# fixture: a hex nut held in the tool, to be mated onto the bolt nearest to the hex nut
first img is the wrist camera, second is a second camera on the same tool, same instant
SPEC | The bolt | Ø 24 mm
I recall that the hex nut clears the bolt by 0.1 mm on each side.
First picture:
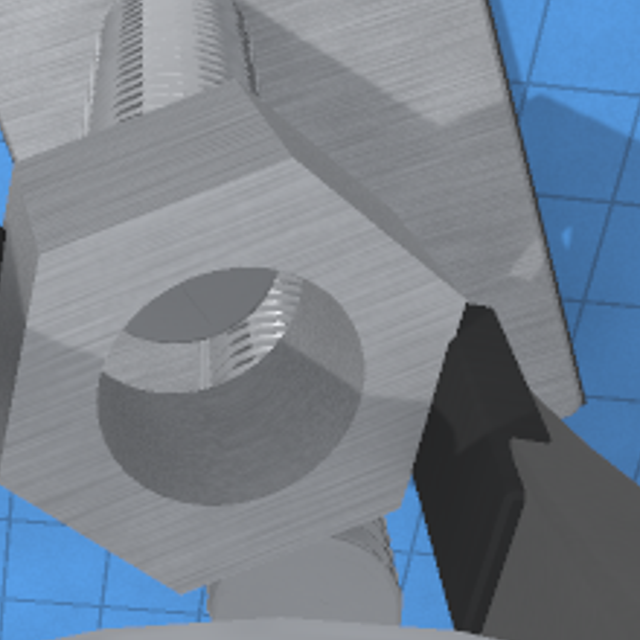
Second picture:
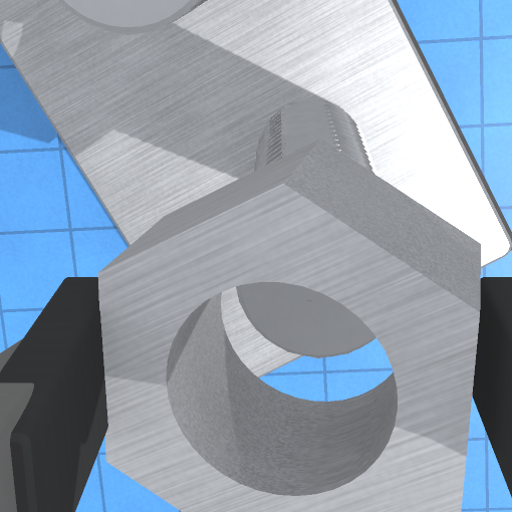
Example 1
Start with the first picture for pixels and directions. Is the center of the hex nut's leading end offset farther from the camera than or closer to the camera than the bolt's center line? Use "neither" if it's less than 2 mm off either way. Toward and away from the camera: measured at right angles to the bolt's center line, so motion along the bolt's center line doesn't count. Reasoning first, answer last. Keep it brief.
The first picture: leading end at (185, 288), bolt at (174, 249)
The second picture: leading end at (315, 313), bolt at (321, 281)
Let g be the gap along the axis, d the offset away from the first picture's camera, and s the offset to the right in the first picture
s ≈ 1.1 mm
In the first picture it looks 3.8 mm out along the axis: 0.4 g + 0.92 d - 0.01 s = 3.8
In the second picture it looks 3.9 mm out along the axis: 0.37 g - 0.92 d + 0.1 s = 3.9
Solving: g = 9.9 mm, d = -0.1 mm
Final answer: neither
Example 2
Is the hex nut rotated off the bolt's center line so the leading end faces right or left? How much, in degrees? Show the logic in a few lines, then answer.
Leading end at (185, 288)
20 mm back along its center line: (231, 388)
If it were straight, that would be at (186, 384)
The difference has a component of 45.0 px right
At about 11.37 px/mm, that's 45.0 / 11.37 = 4.0 mm
Its tail end leans asin(4.0 / 20) = 12° that way, so its leading end points left
Final answer: Left, 12°
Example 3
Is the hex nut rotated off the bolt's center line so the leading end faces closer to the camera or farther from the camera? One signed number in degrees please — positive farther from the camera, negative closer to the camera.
-2
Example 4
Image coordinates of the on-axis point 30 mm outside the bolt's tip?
(174, 386)
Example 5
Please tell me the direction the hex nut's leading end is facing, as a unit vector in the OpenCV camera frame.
[-0.20, -0.44, 0.87]
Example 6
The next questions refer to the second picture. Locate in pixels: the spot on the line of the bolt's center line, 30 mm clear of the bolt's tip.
(329, 389)
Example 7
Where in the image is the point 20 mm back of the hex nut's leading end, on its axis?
(279, 390)
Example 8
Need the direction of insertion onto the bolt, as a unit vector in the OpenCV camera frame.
[0.00, -0.29, 0.96]
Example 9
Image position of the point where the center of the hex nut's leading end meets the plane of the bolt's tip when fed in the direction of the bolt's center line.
(313, 283)
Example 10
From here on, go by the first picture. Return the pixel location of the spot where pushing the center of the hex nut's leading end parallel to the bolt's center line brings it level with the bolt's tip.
(184, 248)
